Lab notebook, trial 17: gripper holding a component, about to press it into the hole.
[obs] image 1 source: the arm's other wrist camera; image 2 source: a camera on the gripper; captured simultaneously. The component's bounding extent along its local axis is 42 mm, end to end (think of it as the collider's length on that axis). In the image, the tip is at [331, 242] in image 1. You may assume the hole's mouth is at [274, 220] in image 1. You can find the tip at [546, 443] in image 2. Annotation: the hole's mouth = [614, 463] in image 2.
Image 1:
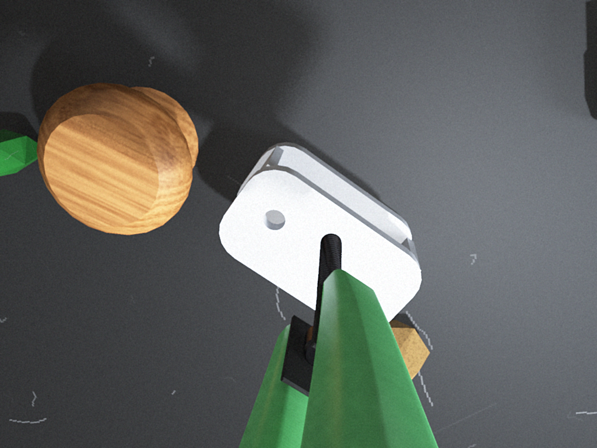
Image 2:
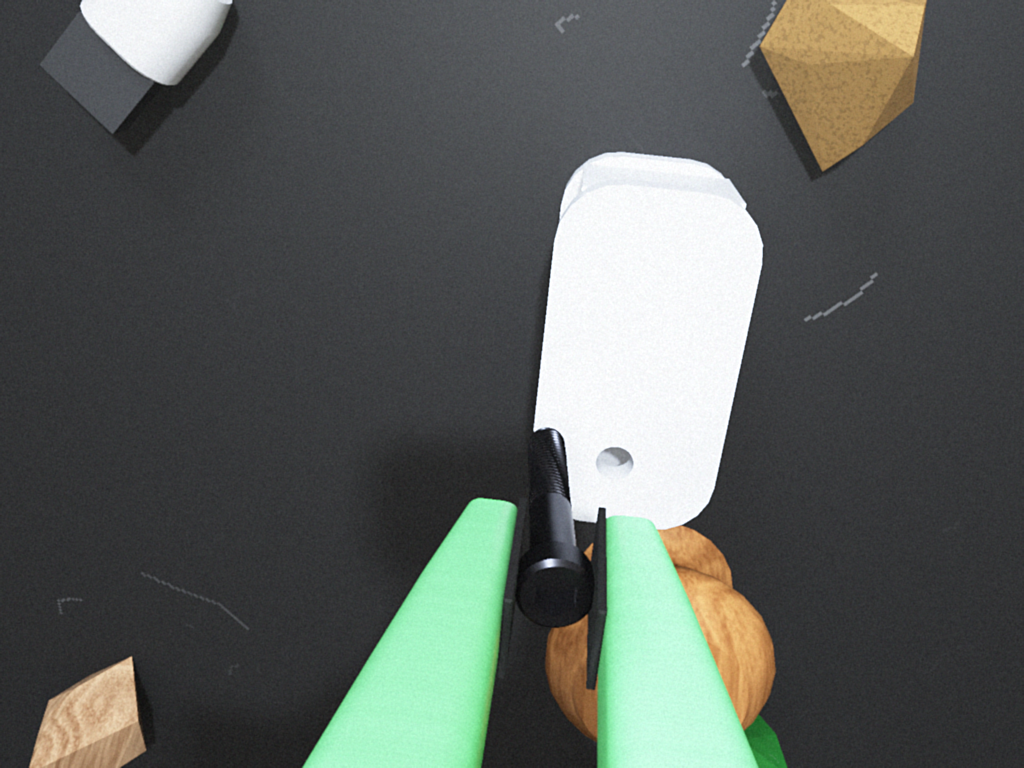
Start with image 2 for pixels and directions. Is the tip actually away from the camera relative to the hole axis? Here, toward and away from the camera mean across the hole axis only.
No
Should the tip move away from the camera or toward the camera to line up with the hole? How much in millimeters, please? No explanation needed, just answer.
14.2 mm away
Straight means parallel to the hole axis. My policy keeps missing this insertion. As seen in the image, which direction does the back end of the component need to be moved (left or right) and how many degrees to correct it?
Left, 5 degrees
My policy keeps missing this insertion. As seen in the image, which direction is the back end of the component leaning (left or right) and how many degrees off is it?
Right, 5 degrees
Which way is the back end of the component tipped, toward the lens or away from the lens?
Toward the lens
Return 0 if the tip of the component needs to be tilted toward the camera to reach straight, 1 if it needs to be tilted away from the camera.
0
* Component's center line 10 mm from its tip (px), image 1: [330, 262]
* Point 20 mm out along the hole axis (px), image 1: [264, 249]
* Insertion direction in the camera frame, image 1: [0.08, -0.41, 0.91]
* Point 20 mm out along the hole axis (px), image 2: [616, 522]
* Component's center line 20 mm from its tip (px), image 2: [550, 503]
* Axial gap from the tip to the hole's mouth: 20.0 mm
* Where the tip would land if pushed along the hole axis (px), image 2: [552, 391]
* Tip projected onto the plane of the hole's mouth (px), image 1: [333, 213]
